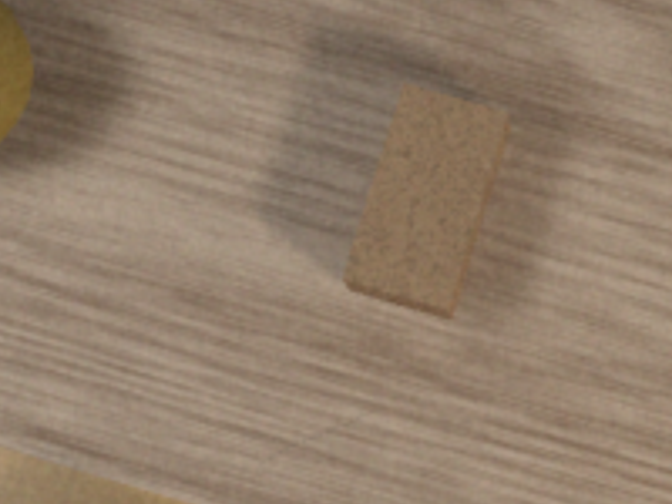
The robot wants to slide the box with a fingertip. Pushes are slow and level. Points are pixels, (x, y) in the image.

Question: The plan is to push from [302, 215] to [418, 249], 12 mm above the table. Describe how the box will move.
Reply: It slides, and turns counterclockwise by about 35° (seen from above).
